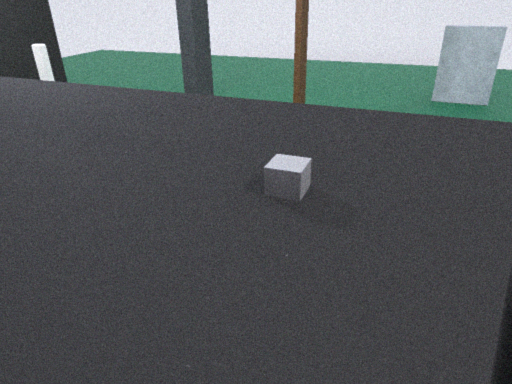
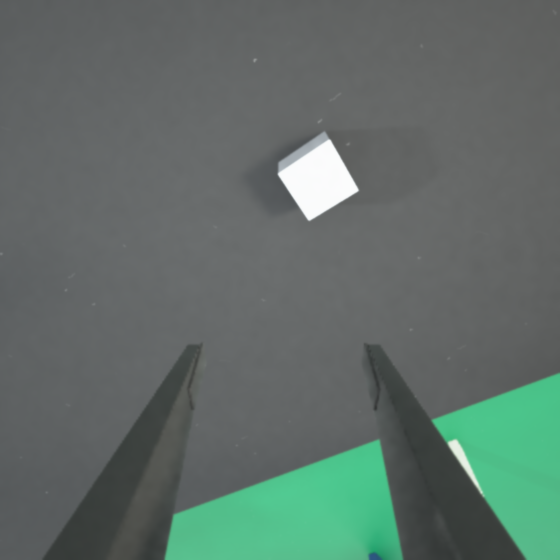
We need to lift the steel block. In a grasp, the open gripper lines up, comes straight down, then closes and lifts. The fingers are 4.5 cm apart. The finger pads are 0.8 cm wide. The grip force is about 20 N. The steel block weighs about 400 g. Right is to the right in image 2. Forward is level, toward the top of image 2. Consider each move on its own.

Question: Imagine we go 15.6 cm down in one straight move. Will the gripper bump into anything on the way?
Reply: No

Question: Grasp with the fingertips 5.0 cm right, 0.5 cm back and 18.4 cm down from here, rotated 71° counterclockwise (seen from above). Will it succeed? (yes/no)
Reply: no
